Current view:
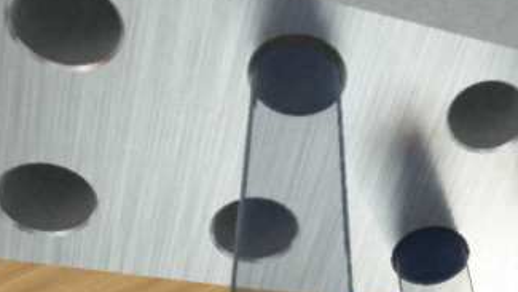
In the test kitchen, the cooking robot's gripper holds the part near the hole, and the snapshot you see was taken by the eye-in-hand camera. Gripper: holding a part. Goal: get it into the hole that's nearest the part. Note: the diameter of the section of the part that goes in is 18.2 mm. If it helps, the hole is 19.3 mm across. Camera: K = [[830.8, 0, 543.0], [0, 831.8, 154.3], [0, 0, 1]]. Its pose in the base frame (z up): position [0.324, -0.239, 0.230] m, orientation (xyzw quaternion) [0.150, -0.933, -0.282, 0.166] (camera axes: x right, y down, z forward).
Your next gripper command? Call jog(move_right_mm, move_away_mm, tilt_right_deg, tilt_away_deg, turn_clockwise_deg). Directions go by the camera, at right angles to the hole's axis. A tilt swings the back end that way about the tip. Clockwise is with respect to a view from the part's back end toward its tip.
jog(0.2, -0.1, 0, 0, 0)
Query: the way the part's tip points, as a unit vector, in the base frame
[0.00, 0.00, -1.00]
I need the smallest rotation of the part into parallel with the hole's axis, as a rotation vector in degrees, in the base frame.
[0, 0, 0]
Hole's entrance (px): (298, 75)
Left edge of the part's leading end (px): (256, 79)
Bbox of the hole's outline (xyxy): [250, 36, 343, 113]
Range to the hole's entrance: 18.8 cm
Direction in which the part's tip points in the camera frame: [-0.22, -0.58, 0.78]
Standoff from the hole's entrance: 2 mm
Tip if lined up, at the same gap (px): (297, 80)
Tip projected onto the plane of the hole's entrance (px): (296, 76)
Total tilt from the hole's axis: 0 deg
